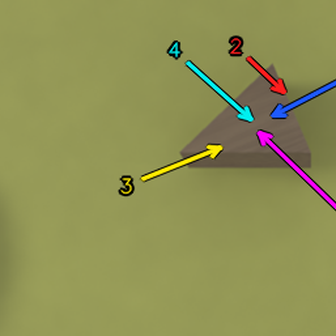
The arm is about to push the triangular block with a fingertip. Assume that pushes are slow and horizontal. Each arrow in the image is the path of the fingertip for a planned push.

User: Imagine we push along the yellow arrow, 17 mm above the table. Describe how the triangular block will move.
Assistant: It slides along with almost no turn.
